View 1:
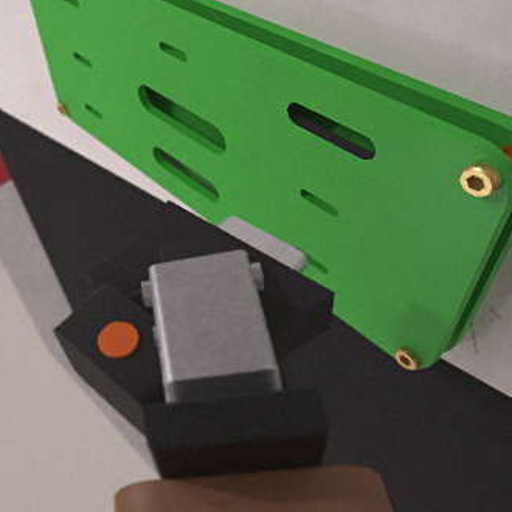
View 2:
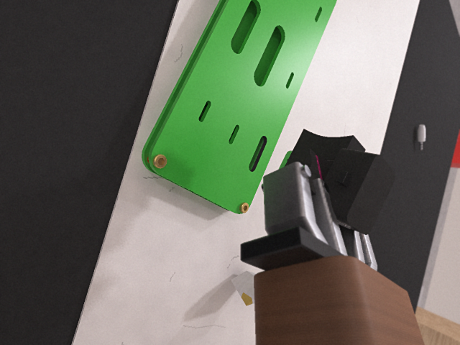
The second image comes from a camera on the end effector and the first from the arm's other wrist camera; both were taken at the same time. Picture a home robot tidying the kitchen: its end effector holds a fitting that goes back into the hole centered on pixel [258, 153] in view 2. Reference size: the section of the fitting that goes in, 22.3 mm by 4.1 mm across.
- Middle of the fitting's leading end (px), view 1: (267, 238)
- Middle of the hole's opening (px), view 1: (328, 130)
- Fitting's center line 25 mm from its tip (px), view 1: (190, 310)
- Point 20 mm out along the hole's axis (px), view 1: (262, 175)
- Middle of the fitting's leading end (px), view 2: (281, 168)
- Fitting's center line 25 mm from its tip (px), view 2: (319, 180)
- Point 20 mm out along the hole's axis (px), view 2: (283, 156)
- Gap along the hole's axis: 28 mm
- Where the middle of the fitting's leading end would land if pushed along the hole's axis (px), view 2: (244, 162)
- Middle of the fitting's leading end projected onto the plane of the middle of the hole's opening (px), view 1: (360, 173)
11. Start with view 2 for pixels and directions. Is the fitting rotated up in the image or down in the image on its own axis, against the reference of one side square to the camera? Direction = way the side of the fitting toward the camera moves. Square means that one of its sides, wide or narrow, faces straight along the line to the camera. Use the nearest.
Up
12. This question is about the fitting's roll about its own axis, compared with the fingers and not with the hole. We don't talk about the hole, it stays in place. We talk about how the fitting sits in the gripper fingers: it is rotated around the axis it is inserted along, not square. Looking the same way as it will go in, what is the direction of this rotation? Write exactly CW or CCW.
CCW
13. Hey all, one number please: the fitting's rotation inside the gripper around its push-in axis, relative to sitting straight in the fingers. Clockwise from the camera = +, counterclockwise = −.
-2°
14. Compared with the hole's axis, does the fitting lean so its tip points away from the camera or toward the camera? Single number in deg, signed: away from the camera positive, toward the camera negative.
5
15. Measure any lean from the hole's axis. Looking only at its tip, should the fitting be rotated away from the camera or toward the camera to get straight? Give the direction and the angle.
Toward the camera, 5°
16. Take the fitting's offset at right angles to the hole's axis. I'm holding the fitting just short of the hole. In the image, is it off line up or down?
down
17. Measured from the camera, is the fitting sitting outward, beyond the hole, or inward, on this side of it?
Inward
